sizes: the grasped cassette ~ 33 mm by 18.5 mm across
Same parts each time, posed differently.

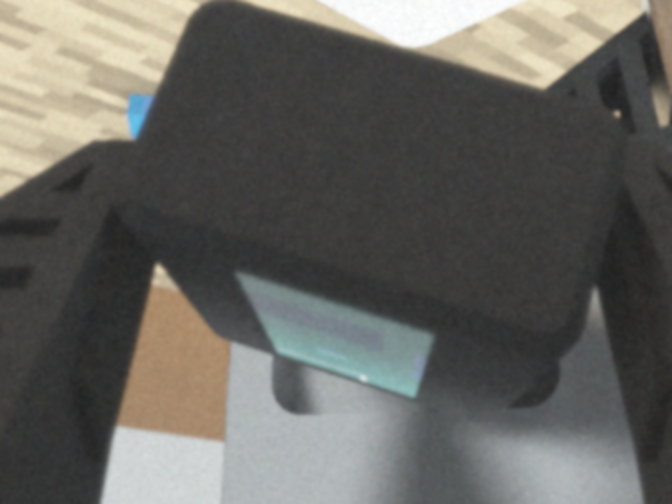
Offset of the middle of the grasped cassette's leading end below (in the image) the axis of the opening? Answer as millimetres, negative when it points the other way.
0.0

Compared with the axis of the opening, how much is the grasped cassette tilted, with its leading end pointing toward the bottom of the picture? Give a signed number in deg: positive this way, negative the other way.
0

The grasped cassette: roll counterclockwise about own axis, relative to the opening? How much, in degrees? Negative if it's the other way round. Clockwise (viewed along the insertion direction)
-18

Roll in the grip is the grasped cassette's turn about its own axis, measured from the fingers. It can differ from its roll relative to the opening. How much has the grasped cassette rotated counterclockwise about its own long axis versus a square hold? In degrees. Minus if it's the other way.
-18

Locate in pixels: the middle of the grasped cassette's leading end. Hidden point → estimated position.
[374, 298]

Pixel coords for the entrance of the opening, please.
[409, 321]

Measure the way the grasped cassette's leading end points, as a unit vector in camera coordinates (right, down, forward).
[-0.01, 0.38, 0.93]

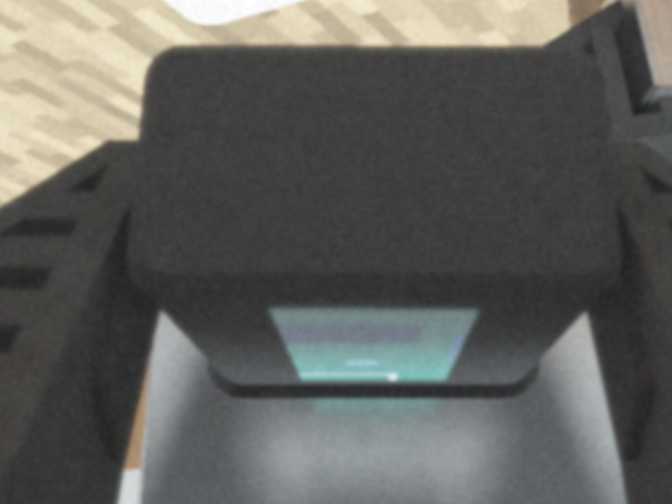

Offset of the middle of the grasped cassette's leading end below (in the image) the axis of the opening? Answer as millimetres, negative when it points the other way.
0.0

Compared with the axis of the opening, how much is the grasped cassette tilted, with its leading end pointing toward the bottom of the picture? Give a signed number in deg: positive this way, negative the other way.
0

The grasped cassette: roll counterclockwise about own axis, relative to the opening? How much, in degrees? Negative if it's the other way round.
0

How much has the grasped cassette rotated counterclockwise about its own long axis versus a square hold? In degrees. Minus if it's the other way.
0

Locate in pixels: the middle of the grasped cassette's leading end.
[374, 298]

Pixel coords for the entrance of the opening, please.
[374, 298]

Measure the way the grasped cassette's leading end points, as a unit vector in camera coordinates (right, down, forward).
[-0.01, 0.38, 0.93]

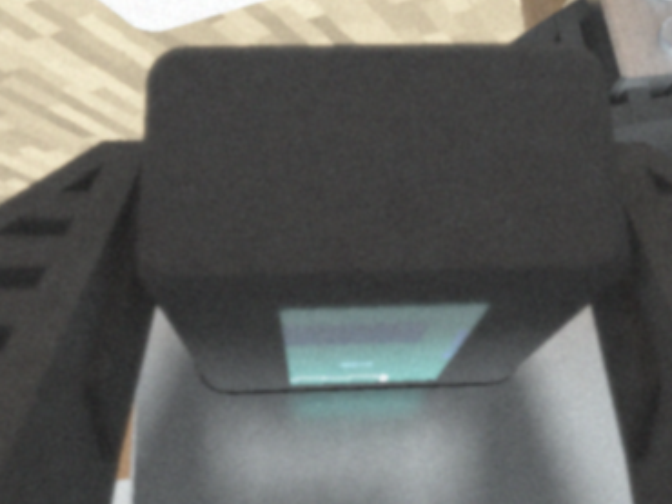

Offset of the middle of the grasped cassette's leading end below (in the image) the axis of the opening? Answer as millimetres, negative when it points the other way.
1.3

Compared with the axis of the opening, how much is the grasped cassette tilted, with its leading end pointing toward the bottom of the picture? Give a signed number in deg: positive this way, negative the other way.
0

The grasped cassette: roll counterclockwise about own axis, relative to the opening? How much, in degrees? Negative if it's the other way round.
0

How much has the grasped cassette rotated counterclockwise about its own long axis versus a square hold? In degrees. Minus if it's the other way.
2

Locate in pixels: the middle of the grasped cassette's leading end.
[358, 300]

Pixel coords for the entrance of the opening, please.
[357, 292]

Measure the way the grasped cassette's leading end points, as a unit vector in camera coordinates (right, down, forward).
[-0.06, 0.38, 0.92]

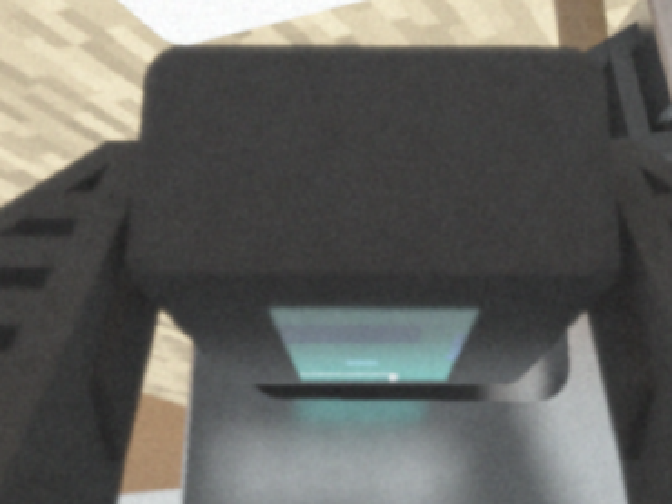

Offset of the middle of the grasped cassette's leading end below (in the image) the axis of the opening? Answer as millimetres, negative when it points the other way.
0.2

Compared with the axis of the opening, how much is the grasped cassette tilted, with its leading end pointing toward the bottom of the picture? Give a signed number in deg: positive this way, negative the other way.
-2

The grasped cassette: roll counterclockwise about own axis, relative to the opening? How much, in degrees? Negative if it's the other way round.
0

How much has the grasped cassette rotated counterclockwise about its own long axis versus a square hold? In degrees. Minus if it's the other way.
0

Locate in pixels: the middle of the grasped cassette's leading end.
[374, 298]

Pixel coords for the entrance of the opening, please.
[409, 304]

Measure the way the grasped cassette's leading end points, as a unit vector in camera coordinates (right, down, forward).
[-0.01, 0.38, 0.93]

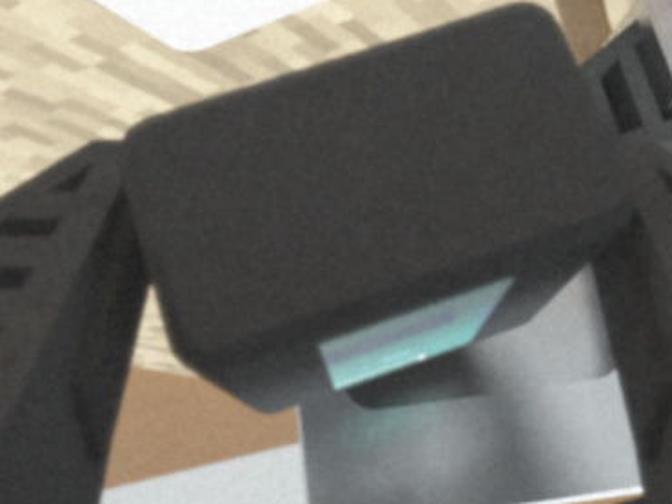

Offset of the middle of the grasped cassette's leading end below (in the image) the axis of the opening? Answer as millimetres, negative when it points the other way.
1.2

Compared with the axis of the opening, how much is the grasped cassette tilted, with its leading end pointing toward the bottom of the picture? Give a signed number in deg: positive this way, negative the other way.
-1

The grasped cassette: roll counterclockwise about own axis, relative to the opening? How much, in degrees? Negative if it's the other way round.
11

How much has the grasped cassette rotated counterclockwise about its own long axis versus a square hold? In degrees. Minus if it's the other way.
19

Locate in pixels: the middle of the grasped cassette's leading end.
[373, 288]

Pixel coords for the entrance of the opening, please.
[475, 309]

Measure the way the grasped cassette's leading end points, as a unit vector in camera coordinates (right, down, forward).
[-0.01, 0.34, 0.94]

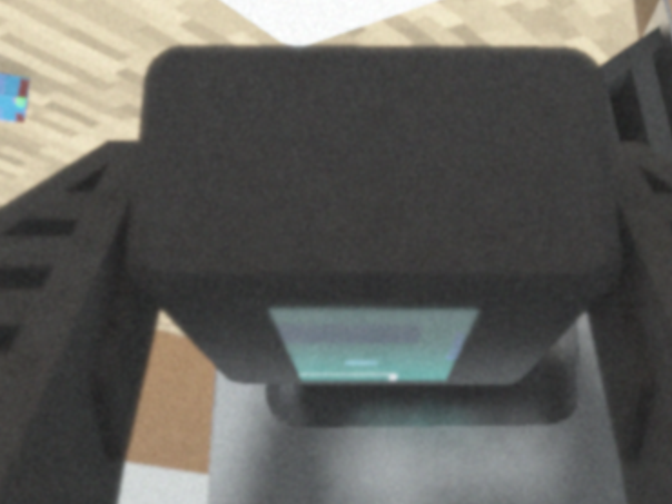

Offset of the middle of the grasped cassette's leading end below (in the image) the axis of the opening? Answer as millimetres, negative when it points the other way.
-2.2

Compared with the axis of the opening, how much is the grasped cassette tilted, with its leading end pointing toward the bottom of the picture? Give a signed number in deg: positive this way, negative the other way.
0

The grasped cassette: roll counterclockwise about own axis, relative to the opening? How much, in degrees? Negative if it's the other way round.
0

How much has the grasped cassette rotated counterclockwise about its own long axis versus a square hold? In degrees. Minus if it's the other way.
0

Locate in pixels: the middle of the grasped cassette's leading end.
[374, 298]

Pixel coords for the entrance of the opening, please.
[420, 330]

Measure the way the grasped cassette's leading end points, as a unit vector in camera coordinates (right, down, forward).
[-0.01, 0.38, 0.93]

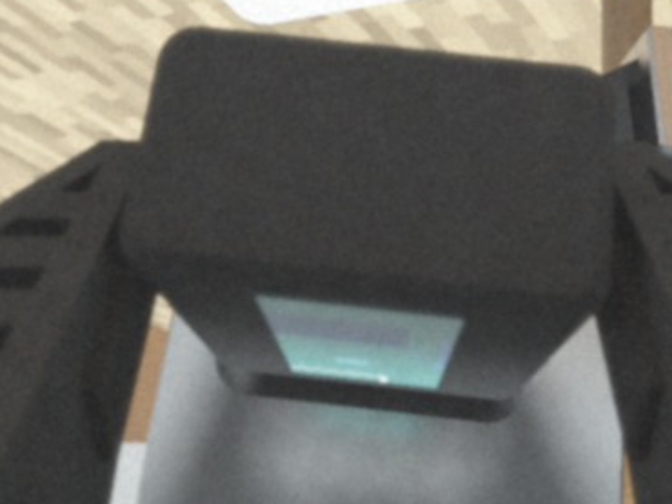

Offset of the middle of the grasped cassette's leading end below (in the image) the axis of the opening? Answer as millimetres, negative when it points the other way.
0.0

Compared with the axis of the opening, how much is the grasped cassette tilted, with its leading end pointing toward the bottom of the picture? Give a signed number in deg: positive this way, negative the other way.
0

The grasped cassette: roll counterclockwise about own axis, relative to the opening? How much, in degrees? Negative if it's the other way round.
0

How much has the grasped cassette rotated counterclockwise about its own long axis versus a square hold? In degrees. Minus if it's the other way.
-6

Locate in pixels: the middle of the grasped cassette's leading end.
[375, 299]

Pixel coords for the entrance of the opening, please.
[374, 317]

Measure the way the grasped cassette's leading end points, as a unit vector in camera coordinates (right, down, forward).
[-0.01, 0.38, 0.93]
